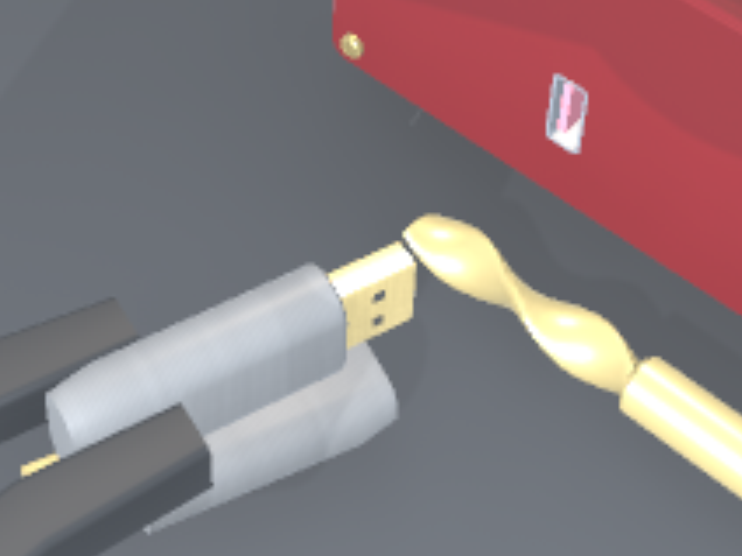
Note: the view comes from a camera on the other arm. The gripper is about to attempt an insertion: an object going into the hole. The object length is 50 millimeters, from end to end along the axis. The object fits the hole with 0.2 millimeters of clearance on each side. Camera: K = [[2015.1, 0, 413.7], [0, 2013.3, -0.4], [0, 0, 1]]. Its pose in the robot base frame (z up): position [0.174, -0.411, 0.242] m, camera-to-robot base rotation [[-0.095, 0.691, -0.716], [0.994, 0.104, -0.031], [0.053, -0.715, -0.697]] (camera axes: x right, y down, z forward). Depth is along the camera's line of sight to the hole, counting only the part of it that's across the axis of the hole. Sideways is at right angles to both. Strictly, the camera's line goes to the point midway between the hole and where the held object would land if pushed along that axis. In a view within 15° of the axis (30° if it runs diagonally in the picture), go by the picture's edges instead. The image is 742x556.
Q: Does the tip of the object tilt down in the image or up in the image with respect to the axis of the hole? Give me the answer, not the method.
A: down
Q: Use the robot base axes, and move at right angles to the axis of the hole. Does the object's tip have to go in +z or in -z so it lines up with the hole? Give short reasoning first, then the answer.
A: Move down in the image ≈ -1.8 mm, along [0.51, 0.75, -0.42]
Move away from the camera ≈ -3.4 mm, along [-0.24, -0.35, -0.91]
z: -1.8 × -0.42 + -3.4 × -0.91 = 3.8 mm
=> +z
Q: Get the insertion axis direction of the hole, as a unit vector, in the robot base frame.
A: [-0.83, 0.56, 0.00]
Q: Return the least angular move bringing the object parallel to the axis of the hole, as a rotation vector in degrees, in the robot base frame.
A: [0, 0, 18]
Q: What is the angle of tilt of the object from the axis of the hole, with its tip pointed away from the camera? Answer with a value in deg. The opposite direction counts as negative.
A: -8
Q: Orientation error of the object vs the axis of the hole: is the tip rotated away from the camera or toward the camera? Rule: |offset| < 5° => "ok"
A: toward
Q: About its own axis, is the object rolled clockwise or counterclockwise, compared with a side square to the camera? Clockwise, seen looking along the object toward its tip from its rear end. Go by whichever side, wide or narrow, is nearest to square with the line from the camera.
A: counterclockwise
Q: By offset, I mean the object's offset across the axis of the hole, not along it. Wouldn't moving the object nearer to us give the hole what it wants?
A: Yes
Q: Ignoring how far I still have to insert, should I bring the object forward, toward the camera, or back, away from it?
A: I should bring it forward.
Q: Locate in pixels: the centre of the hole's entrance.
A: x=566, y=114
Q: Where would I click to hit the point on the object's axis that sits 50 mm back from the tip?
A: x=62, y=440
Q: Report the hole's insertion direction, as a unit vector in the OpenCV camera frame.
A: [0.64, -0.51, 0.57]
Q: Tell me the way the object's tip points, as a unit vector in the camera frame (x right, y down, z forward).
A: [0.85, -0.34, 0.40]
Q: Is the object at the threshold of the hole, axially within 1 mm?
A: no
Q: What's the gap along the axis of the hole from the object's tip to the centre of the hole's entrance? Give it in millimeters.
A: 35.6 mm
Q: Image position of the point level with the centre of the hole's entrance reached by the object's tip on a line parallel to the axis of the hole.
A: x=564, y=133
